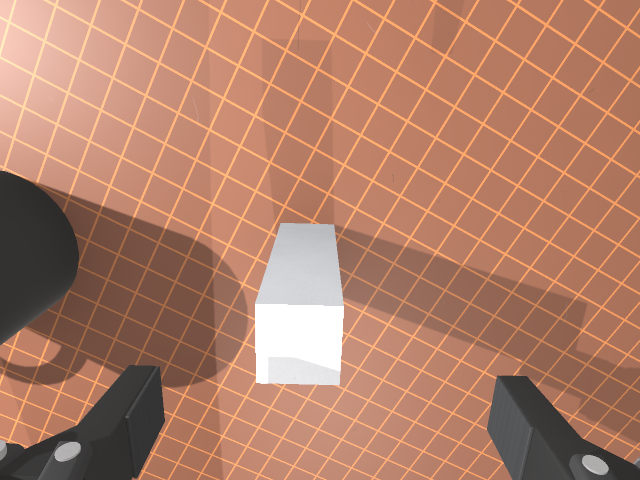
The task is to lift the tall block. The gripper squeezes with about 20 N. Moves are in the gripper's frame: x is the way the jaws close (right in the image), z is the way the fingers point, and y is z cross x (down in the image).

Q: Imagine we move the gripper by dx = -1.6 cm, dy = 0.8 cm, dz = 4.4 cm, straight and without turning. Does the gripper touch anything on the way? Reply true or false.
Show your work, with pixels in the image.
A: Path of the gripper's tip: (327, 398) to (283, 339)
Height above the table: 12.3 cm to 7.9 cm
Nothing is in the way.
Answer: false

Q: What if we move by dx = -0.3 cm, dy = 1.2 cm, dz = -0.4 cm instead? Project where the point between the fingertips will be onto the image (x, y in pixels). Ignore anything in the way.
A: (316, 443)

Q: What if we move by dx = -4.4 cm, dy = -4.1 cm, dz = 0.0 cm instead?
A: (161, 261)
